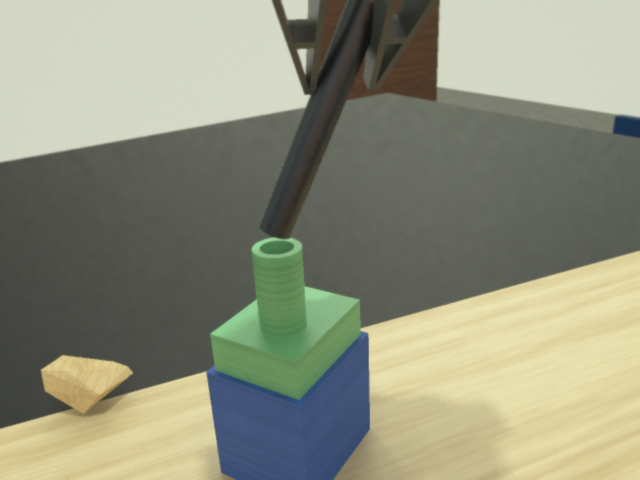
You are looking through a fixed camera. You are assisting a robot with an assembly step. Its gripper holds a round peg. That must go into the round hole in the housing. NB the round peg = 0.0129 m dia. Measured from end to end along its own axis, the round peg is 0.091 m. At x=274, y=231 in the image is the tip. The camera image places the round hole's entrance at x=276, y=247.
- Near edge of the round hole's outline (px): x=277, y=254
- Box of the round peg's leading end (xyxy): [259, 223, 290, 239]
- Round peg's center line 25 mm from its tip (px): x=297, y=174
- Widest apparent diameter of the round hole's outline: 35 px
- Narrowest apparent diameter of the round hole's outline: 14 px
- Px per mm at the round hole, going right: 2.3
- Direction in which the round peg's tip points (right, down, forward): [-0.38, 0.87, 0.32]
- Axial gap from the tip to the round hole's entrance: 14 mm
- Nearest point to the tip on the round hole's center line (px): x=274, y=216
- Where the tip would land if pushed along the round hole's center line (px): x=277, y=263
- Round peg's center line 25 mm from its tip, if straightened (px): x=269, y=170

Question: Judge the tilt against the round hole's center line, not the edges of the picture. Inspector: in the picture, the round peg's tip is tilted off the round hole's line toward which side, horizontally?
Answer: Left

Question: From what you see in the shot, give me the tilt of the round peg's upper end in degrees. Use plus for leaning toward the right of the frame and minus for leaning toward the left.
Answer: 25°

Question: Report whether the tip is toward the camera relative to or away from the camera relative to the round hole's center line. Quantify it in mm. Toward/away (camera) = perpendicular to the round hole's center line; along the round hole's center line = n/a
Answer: Toward, 16 mm

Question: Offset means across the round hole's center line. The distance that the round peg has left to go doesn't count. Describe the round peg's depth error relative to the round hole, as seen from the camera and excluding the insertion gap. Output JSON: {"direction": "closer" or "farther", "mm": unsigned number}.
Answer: {"direction": "closer", "mm": 16}
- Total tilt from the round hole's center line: 25 deg
